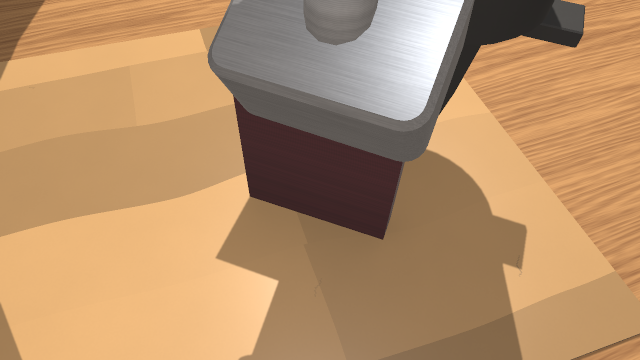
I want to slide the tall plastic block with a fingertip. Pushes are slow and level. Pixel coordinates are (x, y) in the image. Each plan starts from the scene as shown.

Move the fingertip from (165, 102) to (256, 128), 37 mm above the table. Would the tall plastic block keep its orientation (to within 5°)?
Yes

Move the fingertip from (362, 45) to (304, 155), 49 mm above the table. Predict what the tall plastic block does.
It starts to tip over.

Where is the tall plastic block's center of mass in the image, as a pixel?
(321, 162)
